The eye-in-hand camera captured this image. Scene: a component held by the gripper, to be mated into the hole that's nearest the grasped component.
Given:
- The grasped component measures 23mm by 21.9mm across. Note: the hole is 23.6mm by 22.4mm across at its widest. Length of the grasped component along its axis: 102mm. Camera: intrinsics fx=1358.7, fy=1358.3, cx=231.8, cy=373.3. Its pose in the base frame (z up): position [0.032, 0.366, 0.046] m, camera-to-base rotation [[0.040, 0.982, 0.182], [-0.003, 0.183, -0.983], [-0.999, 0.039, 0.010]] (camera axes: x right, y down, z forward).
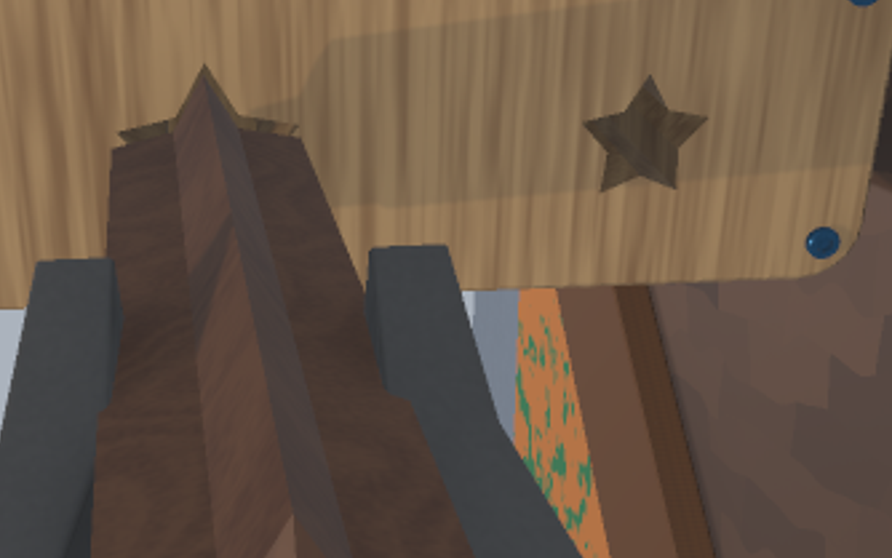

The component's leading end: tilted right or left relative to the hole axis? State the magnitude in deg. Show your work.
Leading end at [207, 170]
50 mm back along its center line: [235, 333]
If it were straight, that would be at [202, 343]
The difference has a component of 31.9 px right
At about 11.13 px/mm, that's 31.9 / 11.13 = 2.9 mm
Its back end leans asin(2.9 / 50) = 3° that way, so its leading end points left
Answer: Left, 3 degrees
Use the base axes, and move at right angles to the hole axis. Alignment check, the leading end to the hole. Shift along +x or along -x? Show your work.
Move right ≈ 0.2 mm, along [0.07, -0.02, -1.00]
Move to the far side ≈ 1.1 mm, along [0.96, -0.27, 0.07]
x: 0.2 × 0.07 + 1.1 × 0.96 = 1.1 mm
Answer: +x
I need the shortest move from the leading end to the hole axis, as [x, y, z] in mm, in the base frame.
[1.1, -0.3, -0.1]
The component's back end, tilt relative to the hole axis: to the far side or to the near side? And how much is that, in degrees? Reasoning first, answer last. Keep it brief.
If it were straight, the component would be seen about 18° from end-on
It's seen about 17° from end-on
Its back end leans 18 - 17 = 1° to the near side, so its leading end points to the far side
Answer: Near side, 1 degree
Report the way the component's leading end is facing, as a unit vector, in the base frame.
[-0.26, -0.96, 0.06]
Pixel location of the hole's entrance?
[209, 157]
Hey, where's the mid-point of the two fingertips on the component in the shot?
[244, 333]
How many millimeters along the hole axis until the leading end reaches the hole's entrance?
8.7 mm
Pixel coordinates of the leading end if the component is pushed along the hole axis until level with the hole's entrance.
[208, 149]
